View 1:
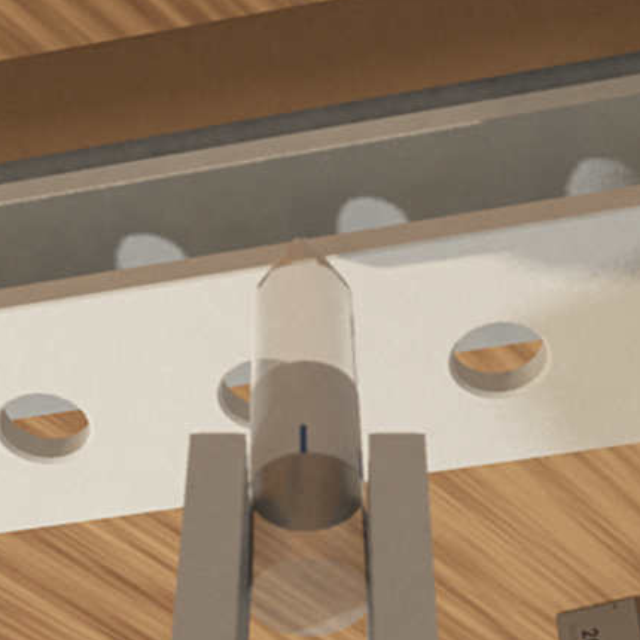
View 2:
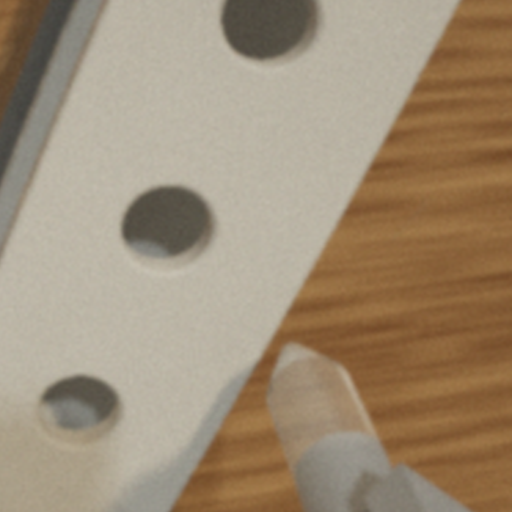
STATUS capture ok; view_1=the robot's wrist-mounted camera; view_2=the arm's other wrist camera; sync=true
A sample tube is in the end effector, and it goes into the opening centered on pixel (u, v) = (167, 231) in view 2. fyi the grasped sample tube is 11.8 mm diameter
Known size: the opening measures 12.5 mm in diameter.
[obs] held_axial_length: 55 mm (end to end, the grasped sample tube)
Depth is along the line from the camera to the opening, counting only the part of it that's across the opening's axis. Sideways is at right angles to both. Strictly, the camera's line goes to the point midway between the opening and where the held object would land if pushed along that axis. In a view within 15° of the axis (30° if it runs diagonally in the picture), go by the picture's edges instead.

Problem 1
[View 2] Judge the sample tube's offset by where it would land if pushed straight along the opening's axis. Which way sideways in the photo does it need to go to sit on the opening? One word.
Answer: left
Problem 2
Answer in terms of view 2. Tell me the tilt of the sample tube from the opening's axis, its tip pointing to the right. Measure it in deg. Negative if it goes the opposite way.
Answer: 1
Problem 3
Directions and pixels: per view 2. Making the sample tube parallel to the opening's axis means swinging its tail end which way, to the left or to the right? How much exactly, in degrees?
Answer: 1° right
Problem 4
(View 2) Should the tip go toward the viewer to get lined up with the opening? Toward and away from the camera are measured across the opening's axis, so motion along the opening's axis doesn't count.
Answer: Yes
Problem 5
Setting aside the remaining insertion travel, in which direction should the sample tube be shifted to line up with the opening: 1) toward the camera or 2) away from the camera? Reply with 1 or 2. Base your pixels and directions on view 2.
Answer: 1
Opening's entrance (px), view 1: (267, 395)
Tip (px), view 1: (301, 246)
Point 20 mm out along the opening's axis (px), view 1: (262, 505)
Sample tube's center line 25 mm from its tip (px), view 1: (304, 386)
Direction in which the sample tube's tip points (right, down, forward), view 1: [-0.03, -0.67, 0.74]
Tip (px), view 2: (291, 351)
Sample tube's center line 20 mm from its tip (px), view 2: (326, 434)
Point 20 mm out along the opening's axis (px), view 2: (194, 300)
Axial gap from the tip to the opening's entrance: 1.1 mm
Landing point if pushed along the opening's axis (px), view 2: (289, 348)
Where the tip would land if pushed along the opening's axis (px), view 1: (301, 241)
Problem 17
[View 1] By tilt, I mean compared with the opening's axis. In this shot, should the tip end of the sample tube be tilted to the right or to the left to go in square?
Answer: It should be tilted to the right.
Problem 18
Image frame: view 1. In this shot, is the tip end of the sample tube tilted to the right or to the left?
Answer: It's tilted to the left.
